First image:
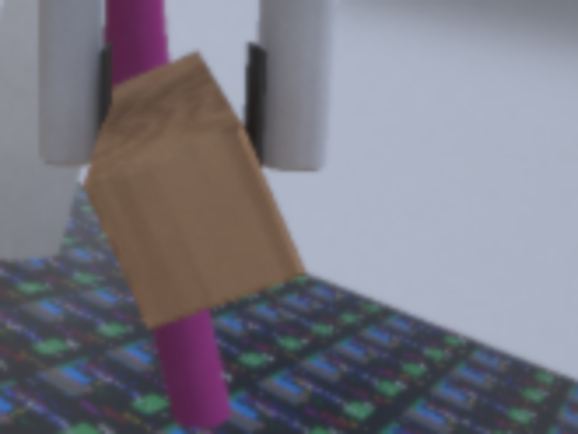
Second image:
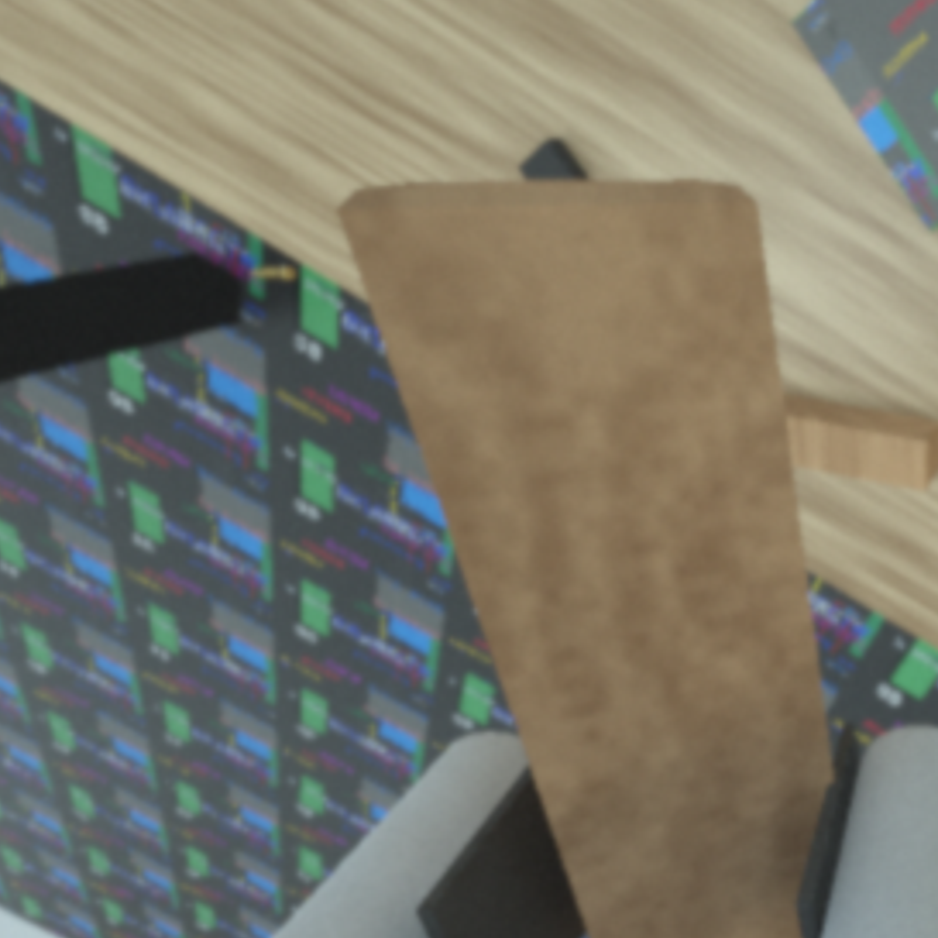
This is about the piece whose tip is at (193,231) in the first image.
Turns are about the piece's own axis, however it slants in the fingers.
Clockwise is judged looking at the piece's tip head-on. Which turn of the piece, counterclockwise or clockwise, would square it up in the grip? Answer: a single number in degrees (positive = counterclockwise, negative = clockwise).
-24
